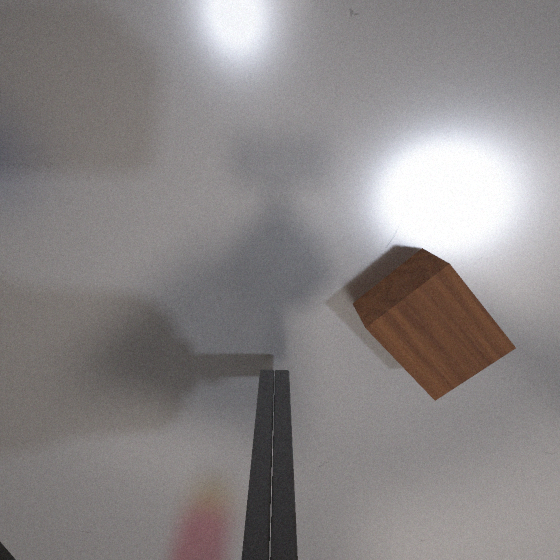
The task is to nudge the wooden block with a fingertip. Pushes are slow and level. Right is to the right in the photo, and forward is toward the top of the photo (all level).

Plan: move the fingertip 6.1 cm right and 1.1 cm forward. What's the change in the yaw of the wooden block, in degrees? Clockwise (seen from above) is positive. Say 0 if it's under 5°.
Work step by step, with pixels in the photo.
The push goes from [274, 380] to [445, 354].
In the photo, it goes mostly right.
The center of mass is at [428, 324].
The push's line passes below the center of mass.
Pushing right, below the center of mass, turns it counterclockwise.
Answer: -40

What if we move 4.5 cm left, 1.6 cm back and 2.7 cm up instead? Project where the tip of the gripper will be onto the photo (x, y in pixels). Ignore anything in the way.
[126, 480]

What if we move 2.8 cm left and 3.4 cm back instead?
[205, 448]

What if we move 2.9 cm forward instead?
[273, 309]

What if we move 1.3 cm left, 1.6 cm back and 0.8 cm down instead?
[244, 399]
